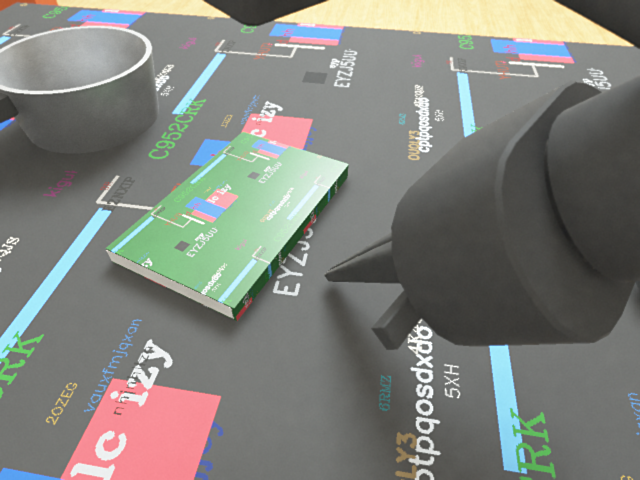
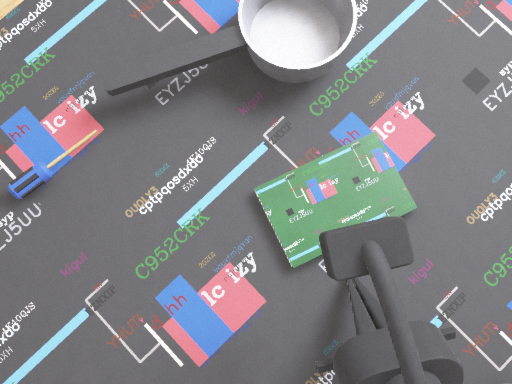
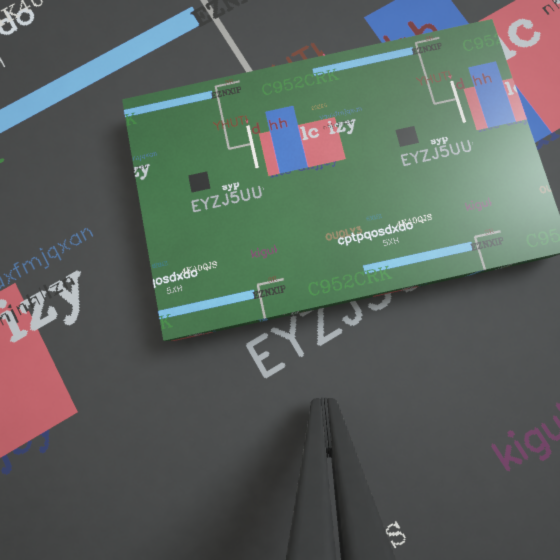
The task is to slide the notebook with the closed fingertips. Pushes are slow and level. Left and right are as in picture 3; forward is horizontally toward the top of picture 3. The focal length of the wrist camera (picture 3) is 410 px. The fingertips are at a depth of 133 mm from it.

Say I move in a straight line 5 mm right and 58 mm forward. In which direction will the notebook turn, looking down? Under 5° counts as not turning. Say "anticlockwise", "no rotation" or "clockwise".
no rotation

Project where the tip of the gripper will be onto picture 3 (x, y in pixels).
[335, 230]

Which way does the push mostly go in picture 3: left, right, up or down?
up

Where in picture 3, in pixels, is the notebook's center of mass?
[334, 178]
